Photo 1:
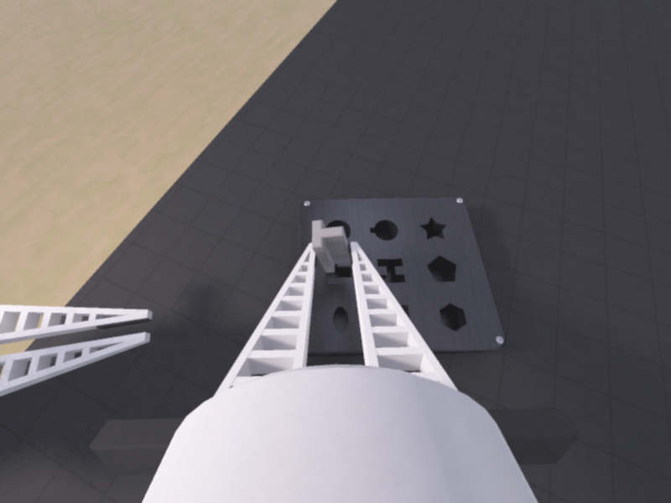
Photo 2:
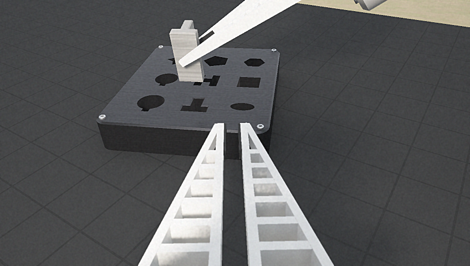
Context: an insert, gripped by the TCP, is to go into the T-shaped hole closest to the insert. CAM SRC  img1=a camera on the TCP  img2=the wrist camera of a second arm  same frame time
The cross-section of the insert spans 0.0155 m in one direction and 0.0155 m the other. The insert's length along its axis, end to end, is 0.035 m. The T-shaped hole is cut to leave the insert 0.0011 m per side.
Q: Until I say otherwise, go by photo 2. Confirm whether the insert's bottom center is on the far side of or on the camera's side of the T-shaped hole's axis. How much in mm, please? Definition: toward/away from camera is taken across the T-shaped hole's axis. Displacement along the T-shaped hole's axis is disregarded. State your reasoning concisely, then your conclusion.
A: Photo 2: bottom at x=194, y=75, T-shaped hole at x=195, y=104
Photo 1: bottom at x=338, y=260, T-shaped hole at x=339, y=271
Let g be the gap along the axis, d the offset away from photo 2's camera, and s the offset to the right in photo 2
s ≈ 1.0 mm
In photo 2 it looks 18.9 mm out along the axis: 0.86 g + 0.51 d = 18.9
In photo 1 it looks -0.4 mm across the axis (right is positive): 0.94 d + 0.35 s = -0.4
Solving: g = 22.4 mm, d = -0.8 mm
=> 0.8 mm to the camera's side
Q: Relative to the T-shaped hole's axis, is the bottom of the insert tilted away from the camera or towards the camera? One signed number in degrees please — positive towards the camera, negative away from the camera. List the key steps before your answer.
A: If it were straight, the insert would be seen about 64° from end-on
It's seen about 55° from end-on
Its tail end leans 64 - 55 = 9° towards the camera, so its bottom points away from the camera
=> -9
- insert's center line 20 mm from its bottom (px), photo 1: x=332, y=245
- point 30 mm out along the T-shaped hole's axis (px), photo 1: x=339, y=253
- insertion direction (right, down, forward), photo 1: [0.00, 0.43, 0.90]
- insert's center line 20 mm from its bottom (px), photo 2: x=189, y=48
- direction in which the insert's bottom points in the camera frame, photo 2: [0.06, 0.70, 0.71]
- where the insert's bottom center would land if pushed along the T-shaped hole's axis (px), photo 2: x=197, y=104
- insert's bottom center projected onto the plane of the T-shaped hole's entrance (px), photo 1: x=338, y=273
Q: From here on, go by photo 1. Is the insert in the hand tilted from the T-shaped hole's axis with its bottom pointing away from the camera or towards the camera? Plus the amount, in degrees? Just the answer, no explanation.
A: 0 deg
